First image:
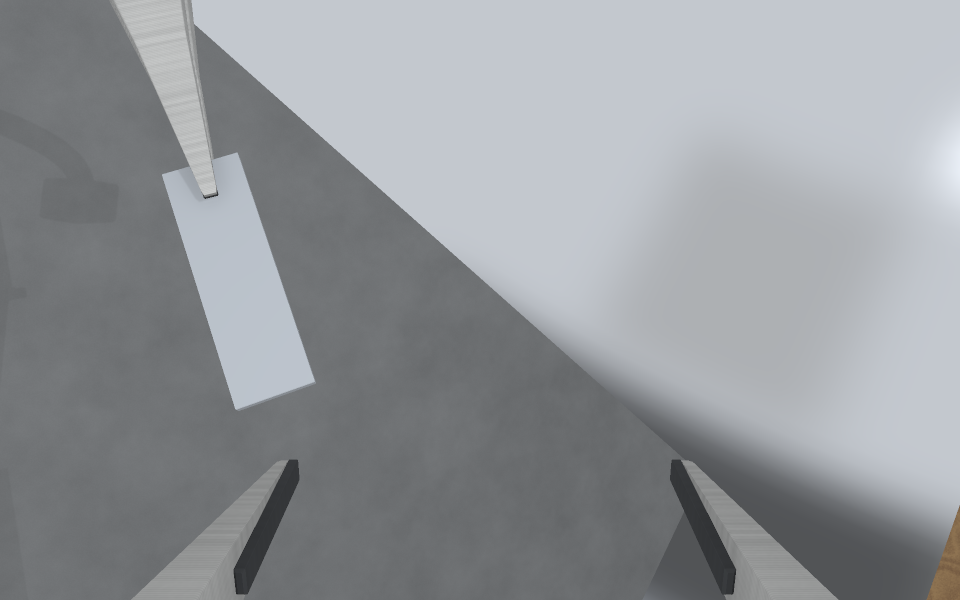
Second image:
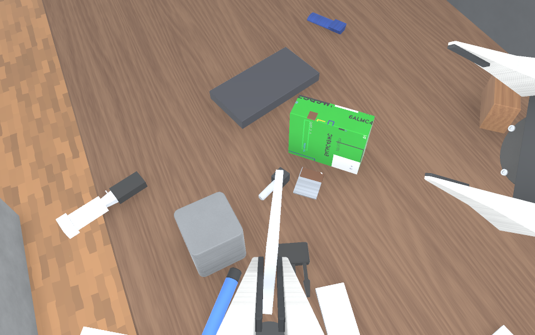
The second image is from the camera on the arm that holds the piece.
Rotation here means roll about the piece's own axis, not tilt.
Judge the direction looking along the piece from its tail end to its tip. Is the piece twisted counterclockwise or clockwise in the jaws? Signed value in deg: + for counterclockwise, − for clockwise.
-4
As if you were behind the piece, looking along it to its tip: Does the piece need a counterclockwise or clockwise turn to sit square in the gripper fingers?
Counterclockwise
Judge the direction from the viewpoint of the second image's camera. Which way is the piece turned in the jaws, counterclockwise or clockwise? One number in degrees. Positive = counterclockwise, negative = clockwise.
-4
